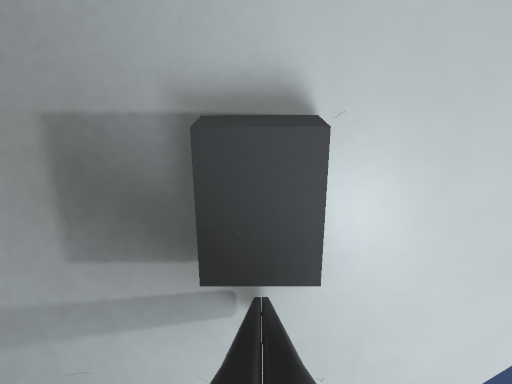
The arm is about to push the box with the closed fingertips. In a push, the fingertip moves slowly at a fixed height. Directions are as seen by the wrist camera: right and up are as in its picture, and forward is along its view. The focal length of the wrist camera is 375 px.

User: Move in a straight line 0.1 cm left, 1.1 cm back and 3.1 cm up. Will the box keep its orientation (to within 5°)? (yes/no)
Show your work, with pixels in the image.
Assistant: The push goes from (261, 308) to (260, 246).
In the image, it goes mostly up.
The center of mass is at (259, 199). Projected to the push's height, it's at (259, 193).
The push's line passes through the center of mass.
Pushing up, through the center of mass, slides it with almost no turn.
Answer: yes

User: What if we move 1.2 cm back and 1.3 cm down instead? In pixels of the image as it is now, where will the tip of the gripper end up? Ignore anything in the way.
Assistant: (261, 346)

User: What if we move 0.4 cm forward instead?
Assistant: (261, 305)

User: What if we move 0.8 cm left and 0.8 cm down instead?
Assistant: (244, 326)

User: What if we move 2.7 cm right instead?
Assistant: (318, 308)
